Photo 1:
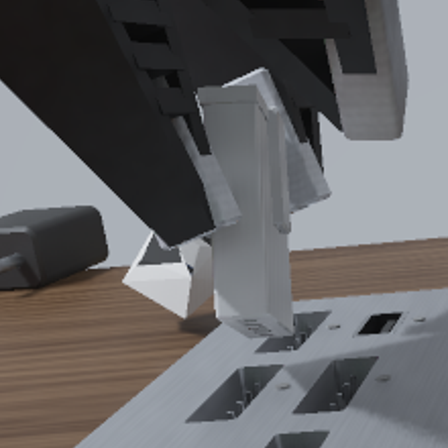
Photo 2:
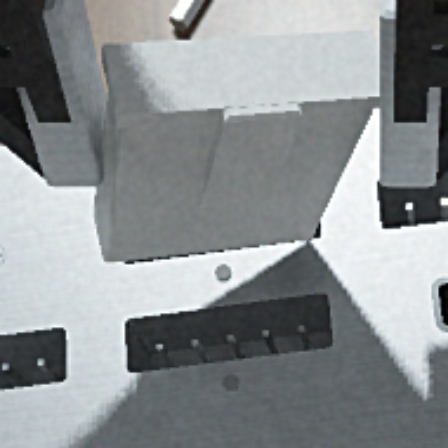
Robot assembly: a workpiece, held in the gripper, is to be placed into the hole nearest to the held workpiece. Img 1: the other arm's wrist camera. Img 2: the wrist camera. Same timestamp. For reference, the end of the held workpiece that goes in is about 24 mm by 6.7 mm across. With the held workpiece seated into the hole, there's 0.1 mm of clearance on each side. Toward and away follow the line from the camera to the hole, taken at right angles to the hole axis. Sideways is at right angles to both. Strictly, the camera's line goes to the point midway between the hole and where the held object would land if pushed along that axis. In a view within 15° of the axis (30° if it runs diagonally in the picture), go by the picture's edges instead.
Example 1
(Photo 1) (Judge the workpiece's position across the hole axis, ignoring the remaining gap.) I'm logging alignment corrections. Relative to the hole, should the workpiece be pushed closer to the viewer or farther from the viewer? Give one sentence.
It should be pushed farther from the viewer.
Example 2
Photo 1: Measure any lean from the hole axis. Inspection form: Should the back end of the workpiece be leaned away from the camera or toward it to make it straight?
The back end should be leaned 19.9° toward the camera.
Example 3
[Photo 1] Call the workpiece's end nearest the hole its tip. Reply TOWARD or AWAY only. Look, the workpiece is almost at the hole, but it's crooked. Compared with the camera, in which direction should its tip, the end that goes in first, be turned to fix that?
AWAY
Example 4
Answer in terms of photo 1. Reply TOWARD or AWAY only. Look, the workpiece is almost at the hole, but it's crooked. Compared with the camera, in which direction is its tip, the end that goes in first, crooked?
TOWARD
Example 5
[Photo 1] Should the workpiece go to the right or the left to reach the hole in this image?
The left
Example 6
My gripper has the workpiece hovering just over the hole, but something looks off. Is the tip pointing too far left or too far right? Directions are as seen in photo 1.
Too far left.
